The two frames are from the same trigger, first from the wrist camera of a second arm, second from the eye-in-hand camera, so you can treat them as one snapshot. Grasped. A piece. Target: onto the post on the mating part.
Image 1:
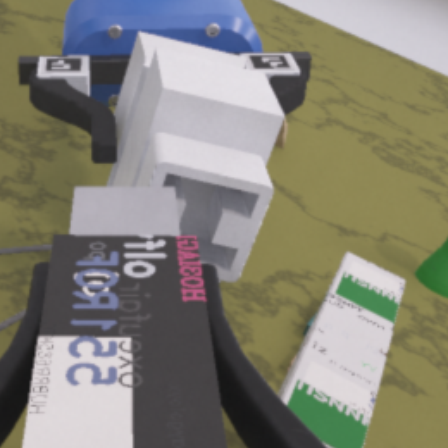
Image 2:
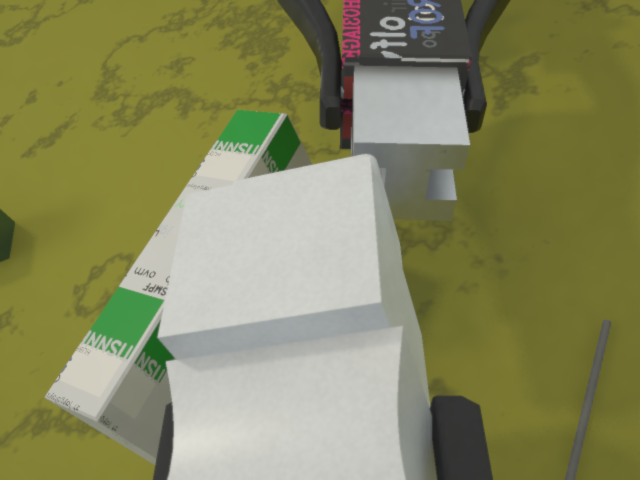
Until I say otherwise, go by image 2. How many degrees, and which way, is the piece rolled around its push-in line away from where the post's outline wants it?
15° counterclockwise.
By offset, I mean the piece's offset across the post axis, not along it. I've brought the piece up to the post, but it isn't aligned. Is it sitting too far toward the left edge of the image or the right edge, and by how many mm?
The left edge, 18.0 mm
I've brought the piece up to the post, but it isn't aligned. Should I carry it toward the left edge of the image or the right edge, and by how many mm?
The right edge, 18.0 mm
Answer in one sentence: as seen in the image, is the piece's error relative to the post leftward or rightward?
Its error is leftward.
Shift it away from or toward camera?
Toward
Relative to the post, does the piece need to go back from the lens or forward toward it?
Forward toward the lens, 1.6 mm.
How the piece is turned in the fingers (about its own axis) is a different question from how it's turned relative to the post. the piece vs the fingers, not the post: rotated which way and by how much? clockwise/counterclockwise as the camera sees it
counterclockwise, 15°
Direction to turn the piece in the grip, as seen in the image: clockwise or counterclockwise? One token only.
clockwise
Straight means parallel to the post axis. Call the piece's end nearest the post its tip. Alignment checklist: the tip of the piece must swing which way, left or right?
right
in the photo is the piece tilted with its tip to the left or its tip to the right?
left
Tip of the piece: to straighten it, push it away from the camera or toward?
Toward
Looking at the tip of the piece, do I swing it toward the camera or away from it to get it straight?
Toward
